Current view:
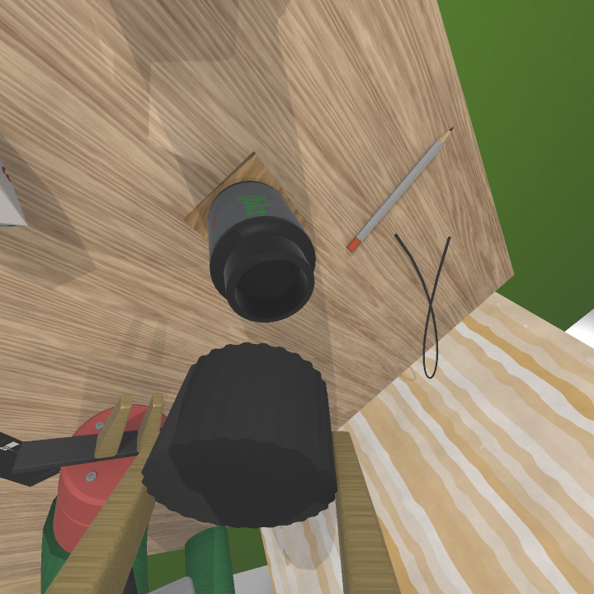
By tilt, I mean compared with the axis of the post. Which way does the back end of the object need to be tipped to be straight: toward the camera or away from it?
The back end needs to be tipped away from the camera.
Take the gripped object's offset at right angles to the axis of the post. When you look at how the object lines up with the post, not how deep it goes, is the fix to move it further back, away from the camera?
No
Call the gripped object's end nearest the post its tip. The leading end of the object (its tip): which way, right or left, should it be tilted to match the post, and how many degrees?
Left, 15°
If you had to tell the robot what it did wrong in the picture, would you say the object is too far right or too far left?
I'd say it's too far left.
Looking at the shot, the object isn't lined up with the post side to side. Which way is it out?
Left
